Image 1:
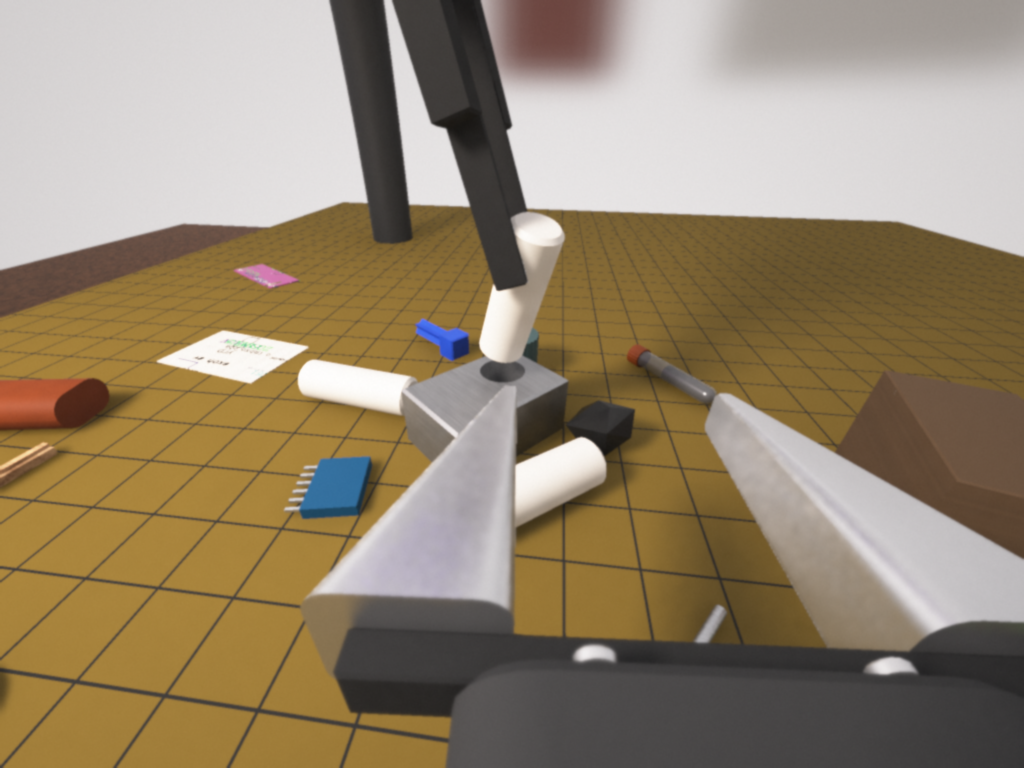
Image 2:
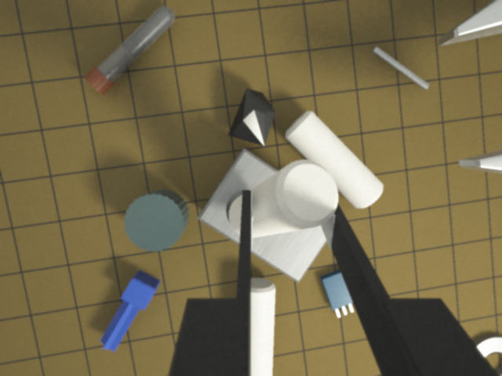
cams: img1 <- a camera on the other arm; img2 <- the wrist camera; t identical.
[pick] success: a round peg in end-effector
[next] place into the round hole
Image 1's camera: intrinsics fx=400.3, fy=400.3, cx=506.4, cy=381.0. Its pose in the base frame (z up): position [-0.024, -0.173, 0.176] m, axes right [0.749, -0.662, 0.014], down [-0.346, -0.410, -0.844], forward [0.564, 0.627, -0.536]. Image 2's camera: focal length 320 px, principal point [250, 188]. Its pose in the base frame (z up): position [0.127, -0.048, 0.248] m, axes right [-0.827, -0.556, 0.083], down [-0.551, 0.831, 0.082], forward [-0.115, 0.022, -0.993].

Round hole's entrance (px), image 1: [502, 370]
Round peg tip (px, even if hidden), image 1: [500, 348]
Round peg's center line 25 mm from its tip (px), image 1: [511, 312]
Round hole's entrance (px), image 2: [247, 210]
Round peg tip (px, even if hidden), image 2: [249, 216]
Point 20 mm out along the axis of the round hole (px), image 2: [250, 216]
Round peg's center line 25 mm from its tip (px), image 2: [264, 210]
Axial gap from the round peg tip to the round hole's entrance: 0.0131 m
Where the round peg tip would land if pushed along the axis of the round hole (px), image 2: [247, 212]
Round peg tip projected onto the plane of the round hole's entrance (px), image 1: [500, 370]

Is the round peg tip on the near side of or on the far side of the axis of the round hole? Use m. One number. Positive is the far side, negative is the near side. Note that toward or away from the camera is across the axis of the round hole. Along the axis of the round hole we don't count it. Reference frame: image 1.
+0.0003

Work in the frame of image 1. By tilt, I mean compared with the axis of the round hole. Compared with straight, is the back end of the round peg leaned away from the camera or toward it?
Toward the camera

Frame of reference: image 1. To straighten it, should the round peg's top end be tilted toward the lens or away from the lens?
Away from the lens, 16.7 degrees.

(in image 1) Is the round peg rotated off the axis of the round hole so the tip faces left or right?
Left

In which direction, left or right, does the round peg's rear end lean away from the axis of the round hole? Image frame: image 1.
Right

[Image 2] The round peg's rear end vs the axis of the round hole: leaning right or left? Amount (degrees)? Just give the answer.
12.6 degrees right

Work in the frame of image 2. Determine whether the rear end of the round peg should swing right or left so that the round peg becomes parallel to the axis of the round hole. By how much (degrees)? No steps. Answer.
12.6 degrees left
